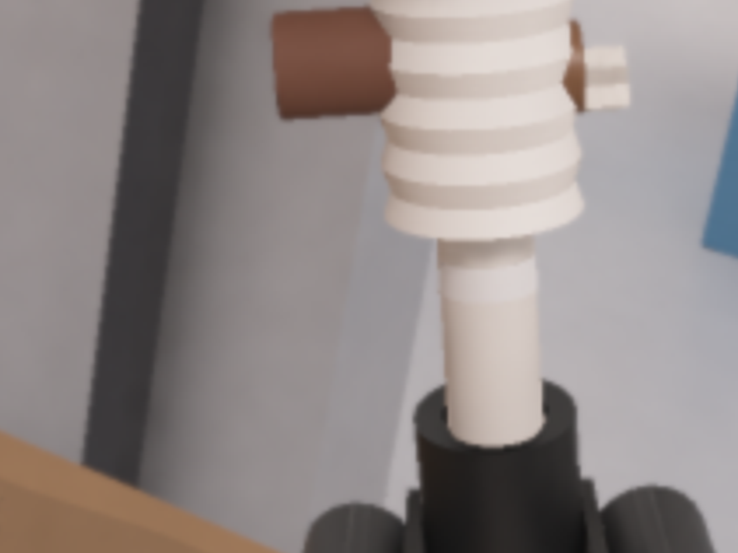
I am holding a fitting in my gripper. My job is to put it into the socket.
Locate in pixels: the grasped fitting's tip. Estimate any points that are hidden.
(495, 427)
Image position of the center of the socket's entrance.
(494, 411)
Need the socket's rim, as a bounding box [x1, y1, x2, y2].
[442, 386, 546, 438]
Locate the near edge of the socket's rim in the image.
(496, 438)
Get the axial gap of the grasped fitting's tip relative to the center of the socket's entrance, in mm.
1.0
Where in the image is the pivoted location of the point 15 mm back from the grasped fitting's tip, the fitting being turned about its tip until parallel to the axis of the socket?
(479, 194)
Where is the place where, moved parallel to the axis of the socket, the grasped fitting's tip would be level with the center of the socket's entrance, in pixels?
(496, 442)
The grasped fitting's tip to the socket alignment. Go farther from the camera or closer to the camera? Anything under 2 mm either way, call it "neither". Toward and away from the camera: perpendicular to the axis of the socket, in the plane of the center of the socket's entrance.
Farther
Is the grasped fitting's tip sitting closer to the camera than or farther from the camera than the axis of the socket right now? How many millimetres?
3.7 mm closer
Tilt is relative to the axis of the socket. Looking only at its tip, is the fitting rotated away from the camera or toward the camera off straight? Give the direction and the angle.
Toward the camera, 6°
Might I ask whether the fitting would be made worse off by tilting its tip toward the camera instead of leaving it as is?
Yes
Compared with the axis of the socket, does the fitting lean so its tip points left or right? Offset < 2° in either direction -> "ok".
ok
